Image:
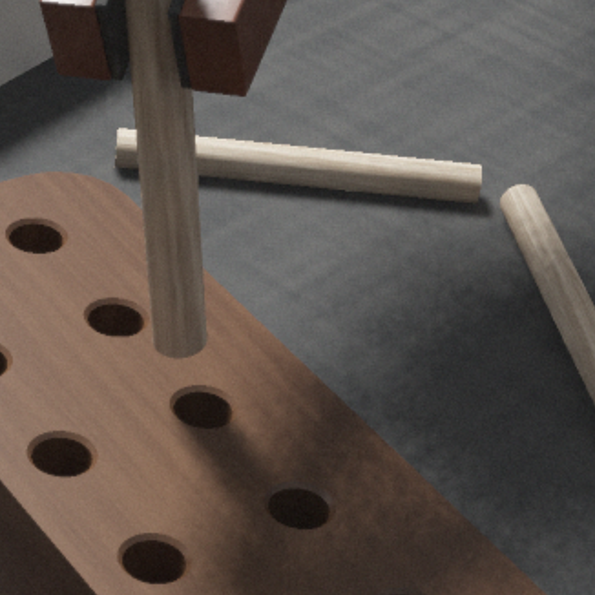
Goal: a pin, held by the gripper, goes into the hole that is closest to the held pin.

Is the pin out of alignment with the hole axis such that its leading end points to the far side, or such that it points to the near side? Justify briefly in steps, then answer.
If it were straight, the pin would be seen about 53° from end-on
It's seen about 49° from end-on
Its top leans 53 - 49 = 4° to the near side, so its leading end points to the far side
Answer: Far side
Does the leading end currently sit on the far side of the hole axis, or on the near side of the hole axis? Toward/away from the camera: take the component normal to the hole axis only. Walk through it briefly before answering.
Leading end at [180, 340], hole at [203, 406]
Gap along the axis ≈ 8.3 mm
Pushed straight in, it lands at [173, 390]
Its miss has a component of 11.9 px to the far side
Scale that way ≈ 4.7 px/mm
Offset = 11.9 / 4.7 = 2.5 mm
Answer: Far side
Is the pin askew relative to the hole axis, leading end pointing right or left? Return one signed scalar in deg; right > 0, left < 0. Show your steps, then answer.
Leading end at [180, 340]
30 mm back along its center line: [166, 151]
If it were straight, that would be at [206, 141]
The difference has a component of 37.9 px left
At about 8.33 px/mm, that's 37.9 / 8.33 = 4.5 mm
Its top leans asin(4.5 / 30) = 9° that way, so its leading end points right
Answer: 9
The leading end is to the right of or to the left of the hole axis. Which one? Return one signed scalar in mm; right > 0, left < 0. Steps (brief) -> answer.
Leading end at [180, 340], hole at [203, 406]
Gap along the axis ≈ 8.3 mm
Pushed straight in, it lands at [173, 390]
Its miss has a component of 32.3 px left
Scale that way ≈ 7.61 px/mm
Offset = 32.3 / 7.61 = 4.2 mm
Answer: -4.2
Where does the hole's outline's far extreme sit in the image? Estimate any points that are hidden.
[206, 388]
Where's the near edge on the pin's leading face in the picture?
[177, 358]
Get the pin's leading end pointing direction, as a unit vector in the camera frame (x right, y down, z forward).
[0.07, 0.72, 0.69]
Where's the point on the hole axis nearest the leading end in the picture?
[211, 356]
